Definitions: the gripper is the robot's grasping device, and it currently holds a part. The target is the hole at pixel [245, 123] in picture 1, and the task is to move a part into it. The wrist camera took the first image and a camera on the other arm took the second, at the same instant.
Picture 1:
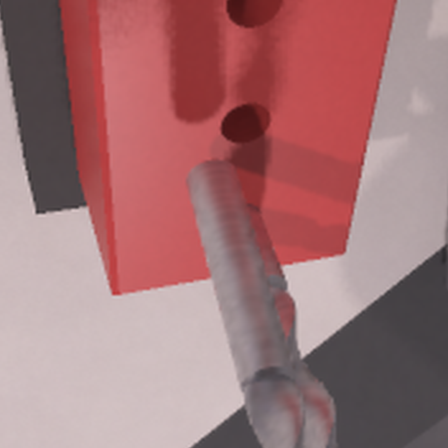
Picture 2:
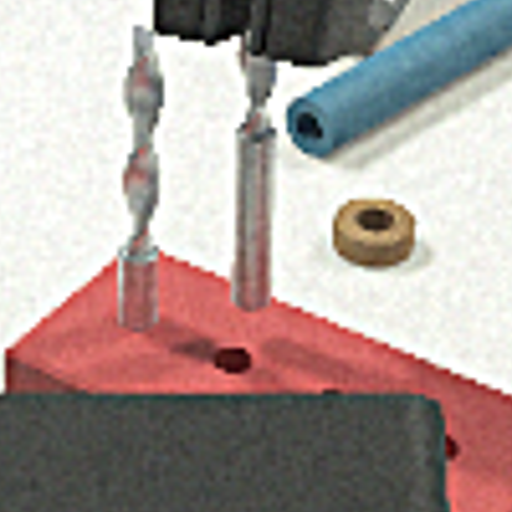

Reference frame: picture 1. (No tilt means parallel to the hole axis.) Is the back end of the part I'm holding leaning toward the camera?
No.
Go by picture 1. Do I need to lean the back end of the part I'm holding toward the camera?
Yes.
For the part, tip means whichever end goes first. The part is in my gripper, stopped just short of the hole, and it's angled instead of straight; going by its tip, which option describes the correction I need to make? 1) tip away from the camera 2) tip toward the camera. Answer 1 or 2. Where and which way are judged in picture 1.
1
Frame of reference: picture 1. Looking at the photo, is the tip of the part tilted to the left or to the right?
To the right.
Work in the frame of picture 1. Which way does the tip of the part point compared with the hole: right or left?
Right
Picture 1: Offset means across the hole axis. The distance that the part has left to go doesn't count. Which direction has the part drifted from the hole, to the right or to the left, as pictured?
It has drifted to the left.
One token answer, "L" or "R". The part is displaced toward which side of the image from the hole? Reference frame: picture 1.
L
